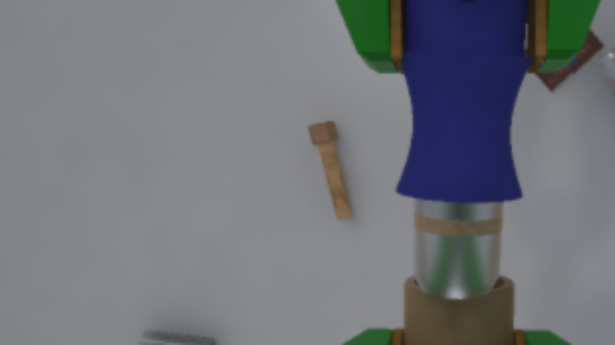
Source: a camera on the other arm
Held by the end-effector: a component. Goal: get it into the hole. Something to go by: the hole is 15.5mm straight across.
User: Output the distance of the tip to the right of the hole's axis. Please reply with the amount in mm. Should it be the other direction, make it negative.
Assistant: -0.6

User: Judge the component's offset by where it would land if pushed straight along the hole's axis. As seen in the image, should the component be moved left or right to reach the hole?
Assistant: Right

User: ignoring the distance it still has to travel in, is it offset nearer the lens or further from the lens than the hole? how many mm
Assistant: nearer the lens, 7.7 mm

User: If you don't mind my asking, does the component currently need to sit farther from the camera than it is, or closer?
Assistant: farther

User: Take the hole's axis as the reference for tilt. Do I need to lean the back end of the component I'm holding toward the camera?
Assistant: No.

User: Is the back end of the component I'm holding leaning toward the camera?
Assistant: Yes.

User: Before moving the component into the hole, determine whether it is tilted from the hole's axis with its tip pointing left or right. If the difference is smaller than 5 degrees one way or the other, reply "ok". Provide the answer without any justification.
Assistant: ok

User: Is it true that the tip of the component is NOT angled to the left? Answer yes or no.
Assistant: no

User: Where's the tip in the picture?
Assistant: [455, 288]

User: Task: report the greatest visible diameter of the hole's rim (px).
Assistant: 91 px

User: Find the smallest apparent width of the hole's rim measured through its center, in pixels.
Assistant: 19 px

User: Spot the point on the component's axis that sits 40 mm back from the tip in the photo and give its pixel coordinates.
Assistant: [466, 18]

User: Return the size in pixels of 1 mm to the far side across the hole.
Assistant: 1.2

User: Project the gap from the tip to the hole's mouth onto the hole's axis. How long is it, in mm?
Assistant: 0.6 mm

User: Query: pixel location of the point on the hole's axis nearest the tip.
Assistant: [459, 278]

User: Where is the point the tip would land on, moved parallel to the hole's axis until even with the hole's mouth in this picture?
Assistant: [455, 291]

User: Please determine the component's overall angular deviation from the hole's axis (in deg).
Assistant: 5 degrees
